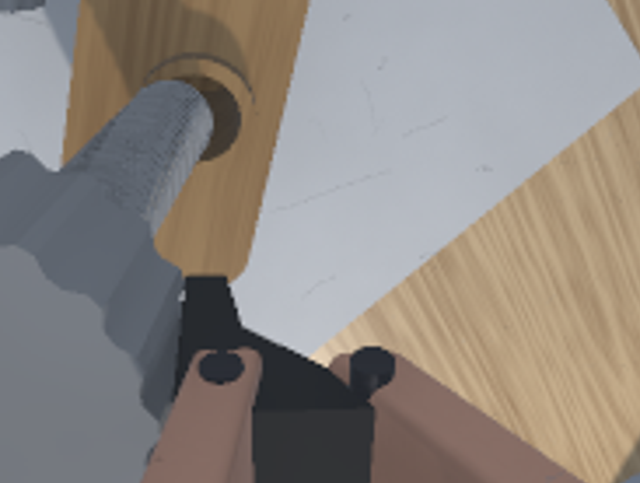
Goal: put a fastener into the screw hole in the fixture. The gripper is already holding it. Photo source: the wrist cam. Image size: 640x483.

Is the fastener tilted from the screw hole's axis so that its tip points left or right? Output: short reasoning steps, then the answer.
Tip at [172, 119]
50 mm back along its center line: [107, 203]
If it were straight, that would be at [151, 206]
The difference has a component of 43.6 px left
At about 5.8 px/mm, that's 43.6 / 5.8 = 7.5 mm
Its tail end leans asin(7.5 / 50) = 9° that way, so its tip points right
=> right

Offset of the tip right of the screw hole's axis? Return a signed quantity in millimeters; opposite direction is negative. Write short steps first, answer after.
Tip at [172, 119], screw hole at [195, 119]
Gap along the axis ≈ 2.7 mm
Pushed straight in, it lands at [173, 116]
Its miss has a component of 22.4 px left
Scale that way ≈ 4.29 px/mm
Offset = 22.4 / 4.29 = 5.2 mm
=> -5.2
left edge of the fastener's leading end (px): [134, 109]
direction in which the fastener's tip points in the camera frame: [0.09, -0.43, 0.90]
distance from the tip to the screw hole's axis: 5.3 mm
